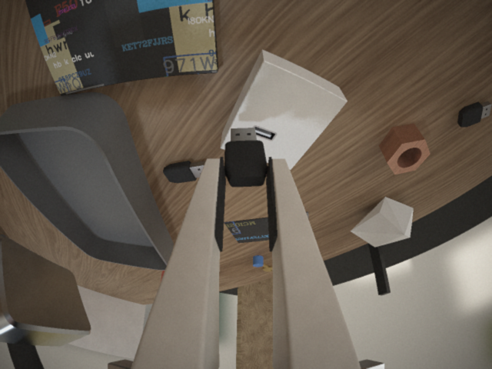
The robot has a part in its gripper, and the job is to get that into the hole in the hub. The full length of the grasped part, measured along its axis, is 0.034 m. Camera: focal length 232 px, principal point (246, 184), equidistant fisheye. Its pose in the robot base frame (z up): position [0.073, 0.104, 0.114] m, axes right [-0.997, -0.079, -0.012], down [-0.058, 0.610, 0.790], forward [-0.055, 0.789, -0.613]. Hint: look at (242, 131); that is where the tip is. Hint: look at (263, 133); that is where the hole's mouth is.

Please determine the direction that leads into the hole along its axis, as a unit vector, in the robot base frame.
[0.00, 0.00, -1.00]
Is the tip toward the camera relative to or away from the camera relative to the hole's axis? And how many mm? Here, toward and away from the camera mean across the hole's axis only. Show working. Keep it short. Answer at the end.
Tip at (242, 131), hole at (263, 133)
Gap along the axis ≈ 8.4 mm
Pushed straight in, it lands at (243, 121)
Its miss has a component of 12.3 px toward the camera
Scale that way ≈ 1.46 px/mm
Offset = 12.3 / 1.46 = 8.4 mm
Final answer: Toward, 8.4 mm
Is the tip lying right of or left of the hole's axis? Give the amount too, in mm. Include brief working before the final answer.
Tip at (242, 131), hole at (263, 133)
Gap along the axis ≈ 8.4 mm
Pushed straight in, it lands at (243, 121)
Its miss has a component of 20.1 px left
Scale that way ≈ 1.88 px/mm
Offset = 20.1 / 1.88 = 10.7 mm
Final answer: Left, 10.7 mm
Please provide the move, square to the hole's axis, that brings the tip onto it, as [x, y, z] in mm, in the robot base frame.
[-11.6, 7.1, 0.0]
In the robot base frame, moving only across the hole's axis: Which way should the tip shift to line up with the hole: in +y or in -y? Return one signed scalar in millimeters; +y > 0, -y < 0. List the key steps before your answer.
Move right ≈ 10.7 mm, along [-0.99, -0.12, 0.00]
Move away from the camera ≈ 8.4 mm, along [-0.12, 0.99, 0.00]
y: 10.7 × -0.12 + 8.4 × 0.99 = 7.0 mm
Final answer: 7.0
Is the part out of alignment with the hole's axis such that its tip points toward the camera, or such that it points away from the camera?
Away
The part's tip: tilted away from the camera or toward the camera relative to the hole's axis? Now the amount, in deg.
Away, 4°
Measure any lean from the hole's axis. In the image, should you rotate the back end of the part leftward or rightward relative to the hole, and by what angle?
Leftward, 4°
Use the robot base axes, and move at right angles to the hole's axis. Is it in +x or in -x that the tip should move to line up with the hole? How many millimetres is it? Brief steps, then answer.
Move right ≈ 10.7 mm, along [-0.99, -0.12, 0.00]
Move away from the camera ≈ 8.4 mm, along [-0.12, 0.99, 0.00]
x: 10.7 × -0.99 + 8.4 × -0.12 = -11.6 mm
Final answer: -x, 11.6 mm
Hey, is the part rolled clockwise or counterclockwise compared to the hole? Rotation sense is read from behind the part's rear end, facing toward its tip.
Counterclockwise
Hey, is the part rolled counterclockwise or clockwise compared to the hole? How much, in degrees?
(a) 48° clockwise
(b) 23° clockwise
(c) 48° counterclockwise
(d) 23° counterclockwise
d
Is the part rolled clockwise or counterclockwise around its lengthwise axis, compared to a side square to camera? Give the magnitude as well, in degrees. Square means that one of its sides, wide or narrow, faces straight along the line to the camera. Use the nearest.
Clockwise, 3°
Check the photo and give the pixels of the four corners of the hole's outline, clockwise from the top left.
(254, 126), (275, 133), (271, 140), (251, 133)
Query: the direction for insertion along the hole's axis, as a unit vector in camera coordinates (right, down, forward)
[0.01, -0.79, 0.61]
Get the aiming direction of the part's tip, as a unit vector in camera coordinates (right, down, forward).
[-0.06, -0.75, 0.66]
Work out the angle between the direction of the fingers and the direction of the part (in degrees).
9°
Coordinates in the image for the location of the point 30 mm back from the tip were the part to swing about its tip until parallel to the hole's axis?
(241, 178)
